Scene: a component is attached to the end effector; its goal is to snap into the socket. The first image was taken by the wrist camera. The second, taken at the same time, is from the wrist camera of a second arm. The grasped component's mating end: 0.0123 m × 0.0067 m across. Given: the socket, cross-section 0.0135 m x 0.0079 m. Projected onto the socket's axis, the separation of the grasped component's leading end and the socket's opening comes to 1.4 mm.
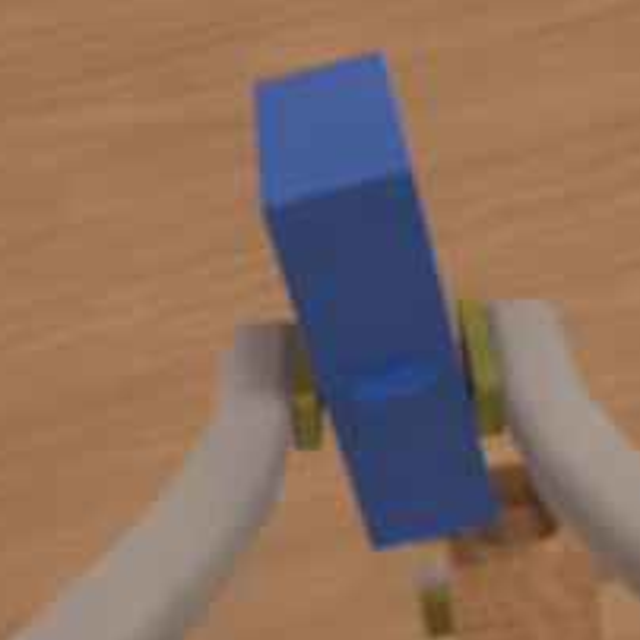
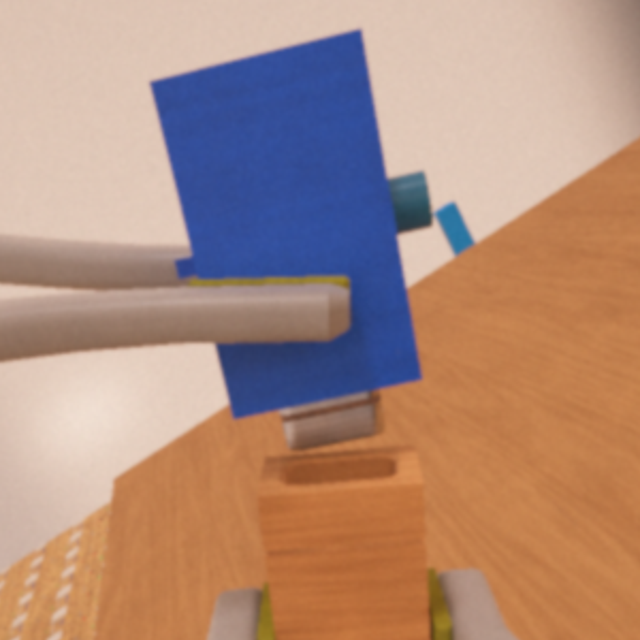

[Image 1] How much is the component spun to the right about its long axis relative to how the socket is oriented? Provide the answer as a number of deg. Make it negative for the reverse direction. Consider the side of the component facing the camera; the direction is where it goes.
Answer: 0

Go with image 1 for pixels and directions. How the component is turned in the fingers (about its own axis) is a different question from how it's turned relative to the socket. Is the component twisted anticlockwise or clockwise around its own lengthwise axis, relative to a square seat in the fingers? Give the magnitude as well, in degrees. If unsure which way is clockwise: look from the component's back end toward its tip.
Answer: 4° anticlockwise

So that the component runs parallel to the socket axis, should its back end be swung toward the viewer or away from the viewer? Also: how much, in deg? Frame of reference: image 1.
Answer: 7° away

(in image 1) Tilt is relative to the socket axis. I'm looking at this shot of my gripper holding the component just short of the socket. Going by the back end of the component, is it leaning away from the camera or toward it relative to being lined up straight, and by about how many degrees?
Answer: Toward the camera, 7°

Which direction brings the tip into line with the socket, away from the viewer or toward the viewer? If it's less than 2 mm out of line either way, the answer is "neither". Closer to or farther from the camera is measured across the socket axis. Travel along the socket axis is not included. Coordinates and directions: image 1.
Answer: neither

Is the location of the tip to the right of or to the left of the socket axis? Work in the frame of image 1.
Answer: left

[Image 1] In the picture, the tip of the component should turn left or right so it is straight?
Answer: left
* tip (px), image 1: (433,500)
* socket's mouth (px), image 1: (508,501)
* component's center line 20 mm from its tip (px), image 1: (386,337)
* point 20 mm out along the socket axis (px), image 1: (490,320)
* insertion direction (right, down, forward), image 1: [0.14, 0.87, 0.47]
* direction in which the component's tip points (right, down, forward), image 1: [0.24, 0.79, 0.57]
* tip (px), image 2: (337,438)
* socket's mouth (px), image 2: (339,469)
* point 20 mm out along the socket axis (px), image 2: (323,294)
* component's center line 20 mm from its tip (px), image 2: (302,271)
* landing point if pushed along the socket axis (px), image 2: (338,449)
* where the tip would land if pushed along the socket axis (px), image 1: (434,512)

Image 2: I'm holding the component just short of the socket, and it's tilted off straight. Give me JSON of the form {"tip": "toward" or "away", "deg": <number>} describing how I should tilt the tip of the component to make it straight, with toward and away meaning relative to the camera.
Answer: {"tip": "away", "deg": 7}

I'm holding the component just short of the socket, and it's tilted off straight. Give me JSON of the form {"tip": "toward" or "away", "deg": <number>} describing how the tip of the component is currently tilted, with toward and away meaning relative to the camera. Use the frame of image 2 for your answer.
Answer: {"tip": "toward", "deg": 7}
